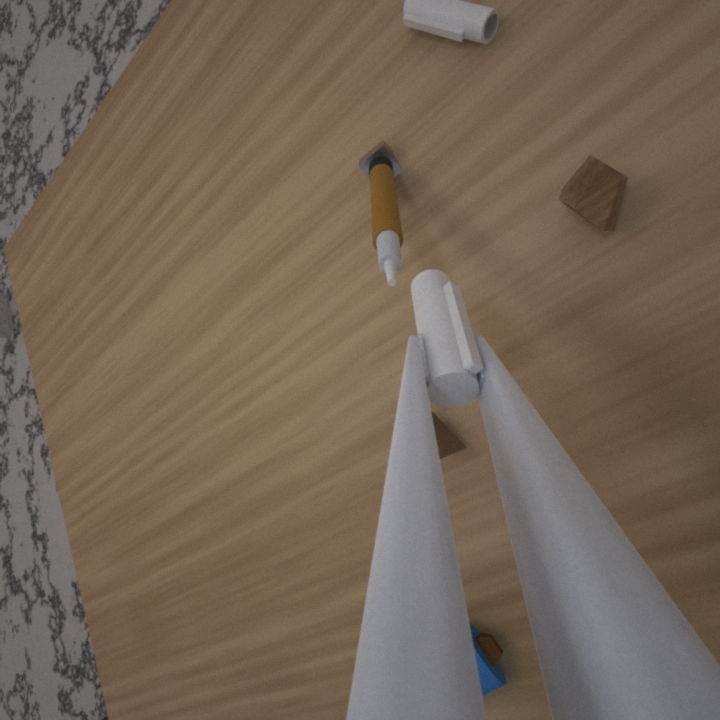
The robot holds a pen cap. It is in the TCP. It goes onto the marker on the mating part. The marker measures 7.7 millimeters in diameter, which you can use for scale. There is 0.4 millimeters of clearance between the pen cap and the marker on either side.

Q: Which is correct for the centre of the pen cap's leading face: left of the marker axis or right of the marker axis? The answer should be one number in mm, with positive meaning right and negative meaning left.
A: +10.7

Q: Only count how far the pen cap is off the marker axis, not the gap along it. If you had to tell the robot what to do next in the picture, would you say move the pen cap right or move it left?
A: I'd say move it left.

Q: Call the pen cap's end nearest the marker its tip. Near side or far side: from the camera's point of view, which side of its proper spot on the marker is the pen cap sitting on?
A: Far side

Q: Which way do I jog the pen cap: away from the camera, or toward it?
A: toward
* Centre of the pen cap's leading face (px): (430, 285)
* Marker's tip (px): (392, 282)
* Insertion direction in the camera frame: [0.00, -0.68, 0.73]
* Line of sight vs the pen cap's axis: 34°
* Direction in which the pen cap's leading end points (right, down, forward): [0.00, -0.68, 0.73]
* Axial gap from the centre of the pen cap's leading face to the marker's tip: 1.3 mm
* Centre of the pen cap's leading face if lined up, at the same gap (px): (392, 285)
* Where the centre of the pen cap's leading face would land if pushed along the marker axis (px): (429, 283)
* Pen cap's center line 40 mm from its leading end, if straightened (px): (452, 386)
